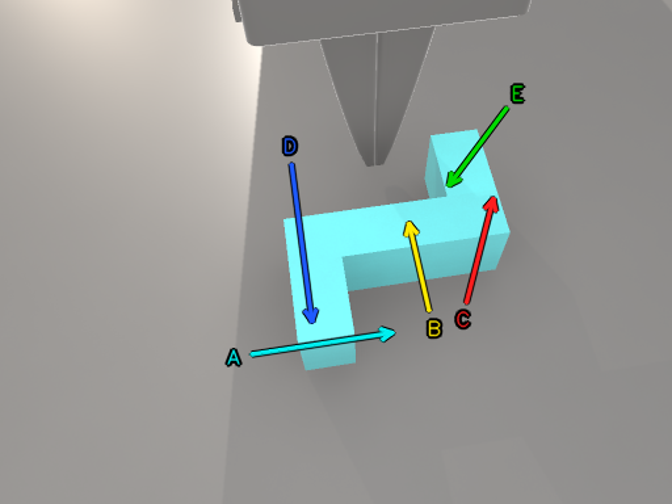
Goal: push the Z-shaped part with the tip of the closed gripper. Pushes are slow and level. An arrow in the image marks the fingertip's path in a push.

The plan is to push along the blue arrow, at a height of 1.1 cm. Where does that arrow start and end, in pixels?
From [291, 164] to [311, 321]

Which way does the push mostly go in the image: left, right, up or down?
down

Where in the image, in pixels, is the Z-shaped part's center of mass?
[394, 245]

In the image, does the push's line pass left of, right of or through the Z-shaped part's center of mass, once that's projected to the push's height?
Left of it

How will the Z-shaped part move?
It slides, and turns counterclockwise by about 35° (seen from above).
